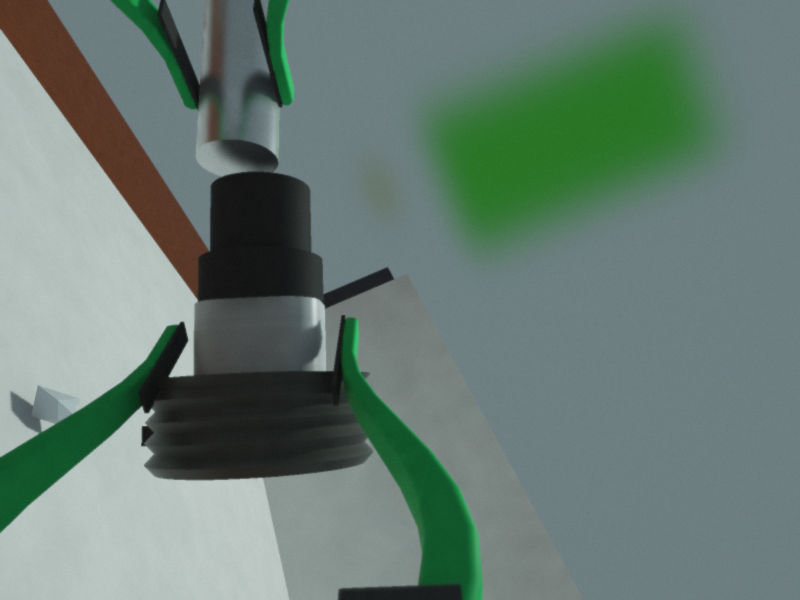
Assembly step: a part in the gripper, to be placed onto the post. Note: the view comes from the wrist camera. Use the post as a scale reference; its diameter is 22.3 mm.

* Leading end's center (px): (261, 189)
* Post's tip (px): (237, 160)
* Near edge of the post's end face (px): (237, 139)
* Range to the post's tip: 18.0 cm
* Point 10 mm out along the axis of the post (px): (236, 193)
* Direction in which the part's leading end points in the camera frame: [-0.04, -0.99, 0.16]
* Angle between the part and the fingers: 52.2 deg
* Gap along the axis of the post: 7.1 mm
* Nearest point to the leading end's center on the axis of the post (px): (236, 183)
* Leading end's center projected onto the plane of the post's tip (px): (261, 166)

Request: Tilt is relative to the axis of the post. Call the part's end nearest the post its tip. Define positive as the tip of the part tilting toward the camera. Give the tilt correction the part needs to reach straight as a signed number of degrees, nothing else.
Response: -6.6

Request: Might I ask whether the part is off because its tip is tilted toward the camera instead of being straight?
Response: Yes

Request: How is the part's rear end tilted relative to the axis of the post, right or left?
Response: Right

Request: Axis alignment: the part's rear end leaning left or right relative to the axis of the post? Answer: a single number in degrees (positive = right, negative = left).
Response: 2.0

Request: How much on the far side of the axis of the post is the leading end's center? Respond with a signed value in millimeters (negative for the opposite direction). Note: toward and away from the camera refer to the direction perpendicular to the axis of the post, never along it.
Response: 2.3

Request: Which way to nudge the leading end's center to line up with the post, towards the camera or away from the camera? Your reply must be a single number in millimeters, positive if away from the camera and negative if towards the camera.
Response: -2.3
